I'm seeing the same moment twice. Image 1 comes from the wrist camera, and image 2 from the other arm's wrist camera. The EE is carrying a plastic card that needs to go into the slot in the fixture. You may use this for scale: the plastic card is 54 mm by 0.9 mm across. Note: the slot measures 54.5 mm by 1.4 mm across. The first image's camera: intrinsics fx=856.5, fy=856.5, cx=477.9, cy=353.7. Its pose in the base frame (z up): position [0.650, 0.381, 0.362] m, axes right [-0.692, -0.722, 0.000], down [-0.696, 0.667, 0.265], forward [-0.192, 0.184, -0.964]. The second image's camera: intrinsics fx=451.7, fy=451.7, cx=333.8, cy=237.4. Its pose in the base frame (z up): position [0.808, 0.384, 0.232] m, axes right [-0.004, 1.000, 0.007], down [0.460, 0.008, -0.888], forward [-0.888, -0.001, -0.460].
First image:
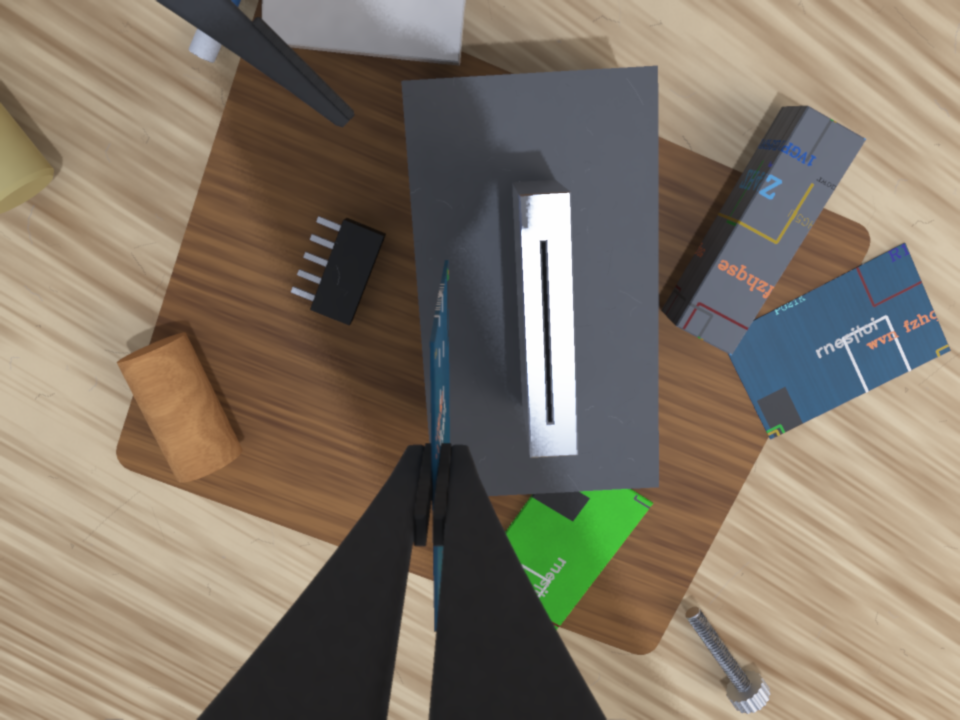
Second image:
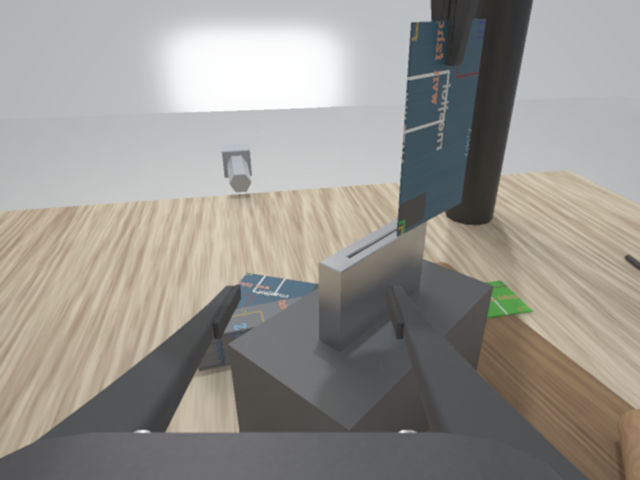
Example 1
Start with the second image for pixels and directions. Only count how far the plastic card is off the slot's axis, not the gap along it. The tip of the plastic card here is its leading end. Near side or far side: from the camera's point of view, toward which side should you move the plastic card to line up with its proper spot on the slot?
Far side
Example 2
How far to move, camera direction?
14.3 mm away from the camera.
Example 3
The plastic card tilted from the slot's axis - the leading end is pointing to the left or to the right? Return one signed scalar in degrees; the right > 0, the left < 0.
0.6
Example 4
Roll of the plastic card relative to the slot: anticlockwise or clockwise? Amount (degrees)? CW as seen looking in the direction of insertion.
3.3° clockwise
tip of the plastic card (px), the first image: (447, 360)
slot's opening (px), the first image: (547, 335)
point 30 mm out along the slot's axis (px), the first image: (556, 363)
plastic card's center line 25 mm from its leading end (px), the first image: (444, 387)
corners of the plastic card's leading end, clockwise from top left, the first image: (444, 265), (448, 265), (450, 449), (446, 449)
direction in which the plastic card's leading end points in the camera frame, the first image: [-0.01, -0.26, 0.97]
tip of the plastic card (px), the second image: (431, 218)
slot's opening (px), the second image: (380, 238)
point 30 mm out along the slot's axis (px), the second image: (383, 185)
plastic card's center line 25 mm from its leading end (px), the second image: (436, 168)
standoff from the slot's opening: 20.3 mm
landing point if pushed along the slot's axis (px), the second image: (426, 255)
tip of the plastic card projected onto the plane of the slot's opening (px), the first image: (449, 341)
